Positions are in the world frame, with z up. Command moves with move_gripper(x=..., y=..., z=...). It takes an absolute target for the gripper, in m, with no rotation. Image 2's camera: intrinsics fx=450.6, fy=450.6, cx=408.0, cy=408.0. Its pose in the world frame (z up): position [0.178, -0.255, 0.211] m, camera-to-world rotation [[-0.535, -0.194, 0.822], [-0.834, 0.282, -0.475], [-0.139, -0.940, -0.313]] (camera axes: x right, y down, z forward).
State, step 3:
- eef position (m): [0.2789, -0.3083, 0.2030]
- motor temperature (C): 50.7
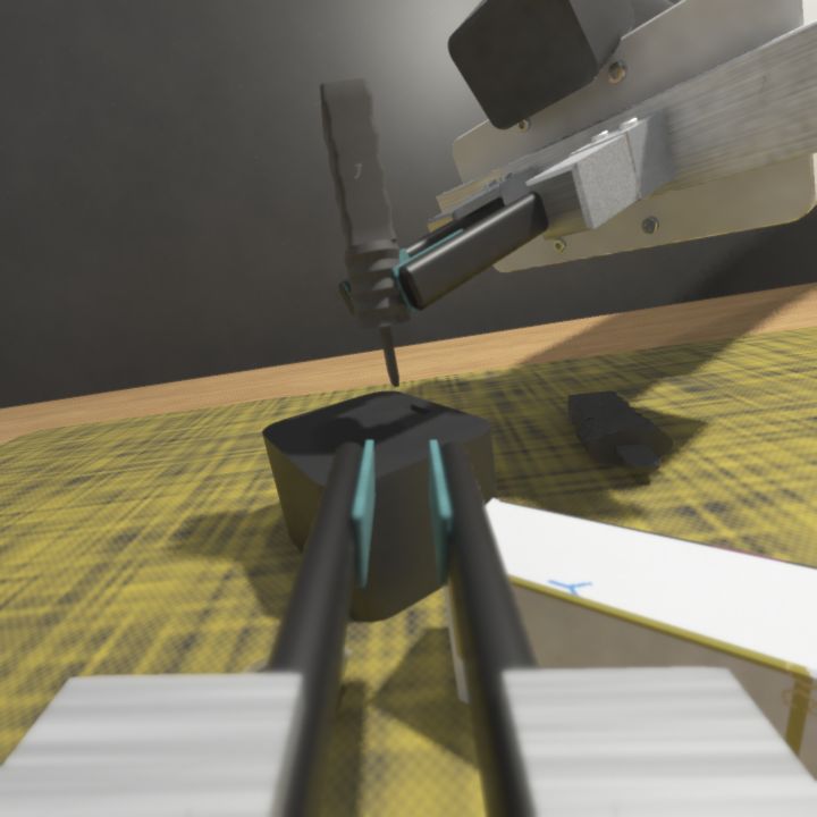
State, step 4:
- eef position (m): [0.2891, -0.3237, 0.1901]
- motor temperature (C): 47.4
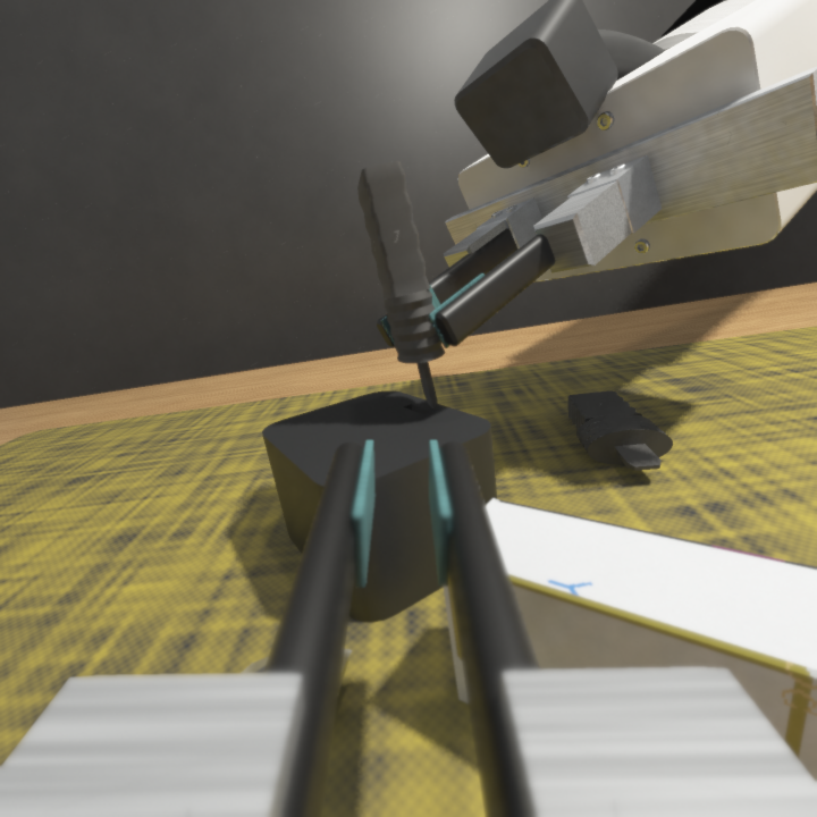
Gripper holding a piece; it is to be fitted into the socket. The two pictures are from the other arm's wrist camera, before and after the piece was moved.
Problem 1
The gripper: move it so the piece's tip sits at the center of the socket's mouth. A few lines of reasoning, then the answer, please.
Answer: Now at [0.2891, -0.3237, 0.1901]
Move by [0.0034, 0.0035, -0.0008]
x: 0.2891 + 0.0034 = 0.2925
y: -0.3237 + 0.0035 = -0.3202
z: 0.1901 - 0.0008 = 0.1893
Answer: move_gripper(x=0.2925, y=-0.3202, z=0.1893)
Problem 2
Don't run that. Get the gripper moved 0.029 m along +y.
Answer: move_gripper(x=0.2891, y=-0.2947, z=0.1901)
